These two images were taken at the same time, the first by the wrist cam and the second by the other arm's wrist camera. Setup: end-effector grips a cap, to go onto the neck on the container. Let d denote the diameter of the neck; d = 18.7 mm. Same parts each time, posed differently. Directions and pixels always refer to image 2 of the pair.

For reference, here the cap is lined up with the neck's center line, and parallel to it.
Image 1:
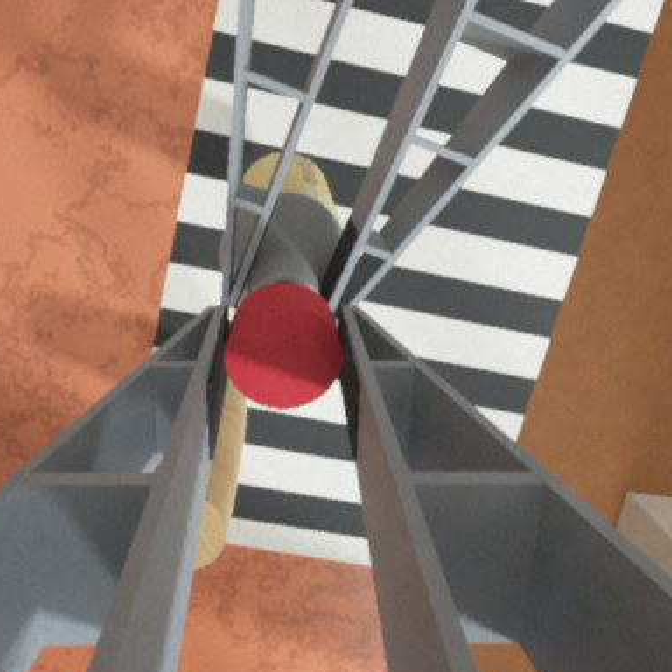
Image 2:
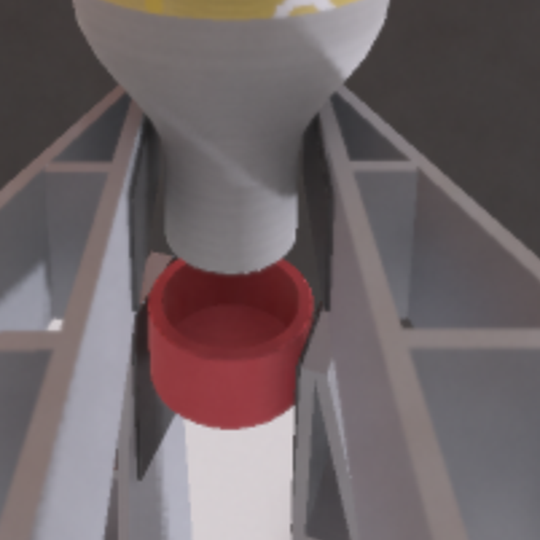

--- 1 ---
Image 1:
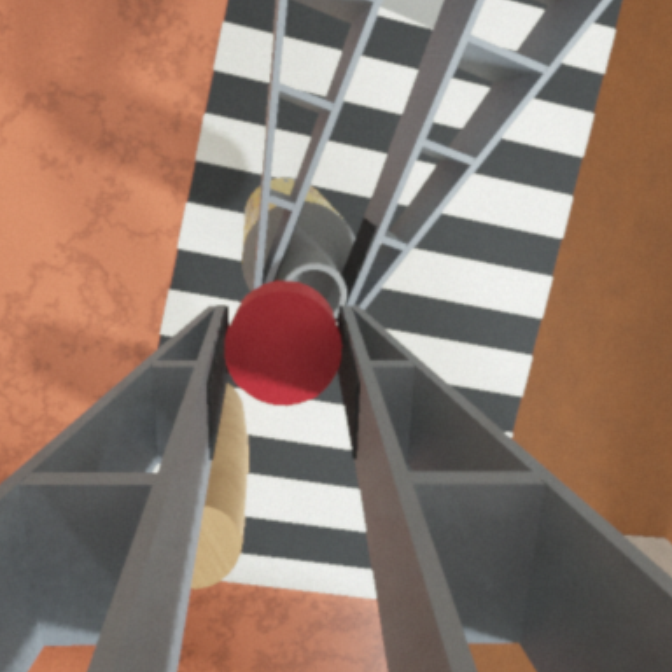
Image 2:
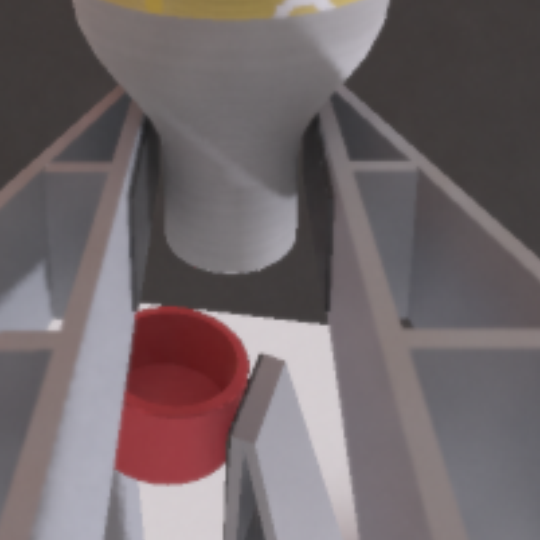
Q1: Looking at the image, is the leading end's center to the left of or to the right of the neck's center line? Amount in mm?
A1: Left, 8.9 mm

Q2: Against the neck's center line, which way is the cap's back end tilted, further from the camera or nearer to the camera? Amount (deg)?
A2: Nearer, 4°
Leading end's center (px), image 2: (173, 356)
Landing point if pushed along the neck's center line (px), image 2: (169, 217)
